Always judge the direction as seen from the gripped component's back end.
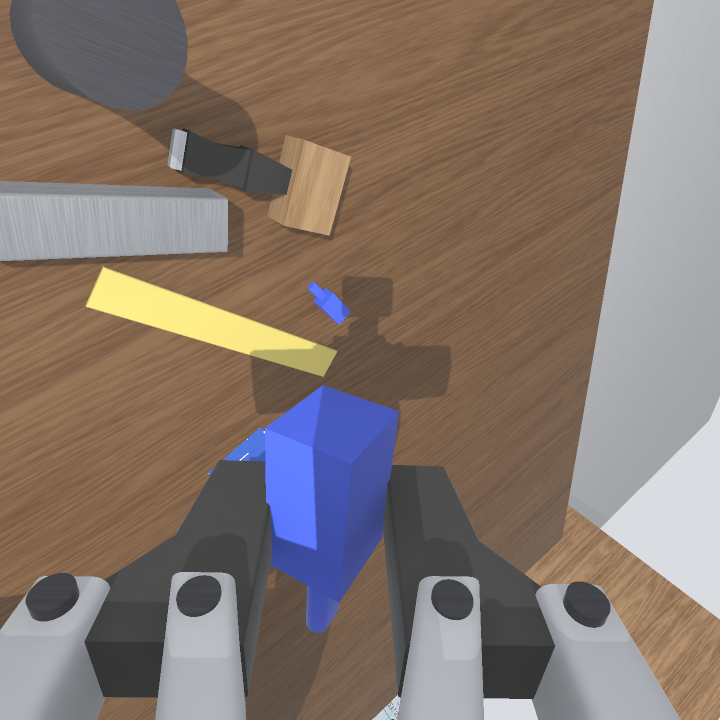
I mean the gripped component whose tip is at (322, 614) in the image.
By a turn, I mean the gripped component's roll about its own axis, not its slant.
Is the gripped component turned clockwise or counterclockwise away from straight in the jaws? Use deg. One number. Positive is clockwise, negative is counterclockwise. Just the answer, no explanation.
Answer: 30
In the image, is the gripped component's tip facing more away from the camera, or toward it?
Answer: Away
